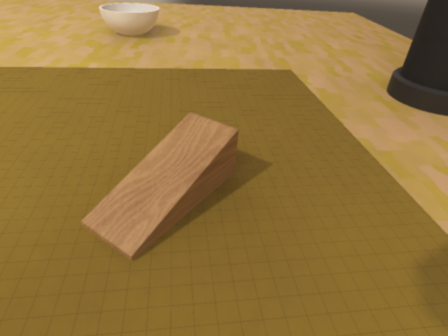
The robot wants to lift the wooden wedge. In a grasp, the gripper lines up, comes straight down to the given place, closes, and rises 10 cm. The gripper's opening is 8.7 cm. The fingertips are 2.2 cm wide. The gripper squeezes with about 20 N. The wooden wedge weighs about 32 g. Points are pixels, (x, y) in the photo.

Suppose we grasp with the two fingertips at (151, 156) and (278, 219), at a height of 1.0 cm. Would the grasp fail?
No
